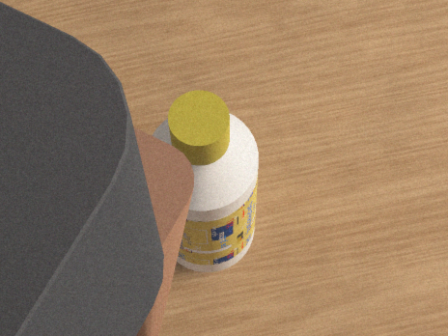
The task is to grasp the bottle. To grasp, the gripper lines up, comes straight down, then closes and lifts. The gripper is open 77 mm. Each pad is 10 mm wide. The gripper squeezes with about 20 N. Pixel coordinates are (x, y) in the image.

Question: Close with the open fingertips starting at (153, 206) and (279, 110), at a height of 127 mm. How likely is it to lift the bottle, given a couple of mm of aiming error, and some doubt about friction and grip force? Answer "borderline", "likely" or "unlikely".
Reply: borderline
